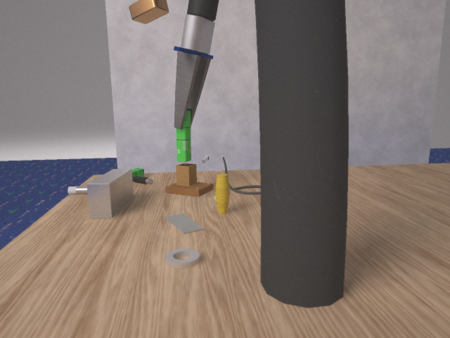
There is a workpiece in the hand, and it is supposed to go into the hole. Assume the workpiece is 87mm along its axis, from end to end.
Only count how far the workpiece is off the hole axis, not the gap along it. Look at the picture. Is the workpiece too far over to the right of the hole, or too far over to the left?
left

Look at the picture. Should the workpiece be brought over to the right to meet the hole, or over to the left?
right

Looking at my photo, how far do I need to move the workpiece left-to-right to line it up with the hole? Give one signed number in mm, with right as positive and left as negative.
+3.3 mm
